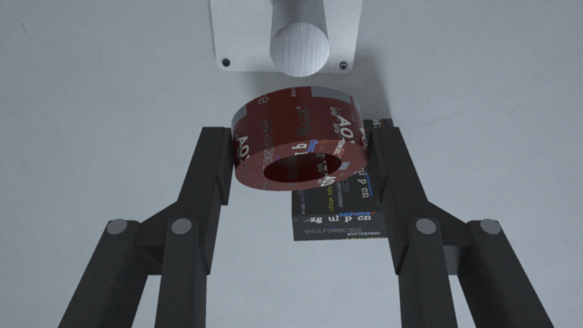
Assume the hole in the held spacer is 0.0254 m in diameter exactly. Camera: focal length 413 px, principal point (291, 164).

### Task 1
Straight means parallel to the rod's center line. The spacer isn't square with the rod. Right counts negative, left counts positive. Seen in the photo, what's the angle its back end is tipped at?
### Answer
-7°
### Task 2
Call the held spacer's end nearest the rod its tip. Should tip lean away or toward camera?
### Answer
away
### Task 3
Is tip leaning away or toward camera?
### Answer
toward
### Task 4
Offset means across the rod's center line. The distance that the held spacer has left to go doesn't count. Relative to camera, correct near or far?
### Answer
Near
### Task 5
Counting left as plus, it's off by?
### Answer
2.0 mm
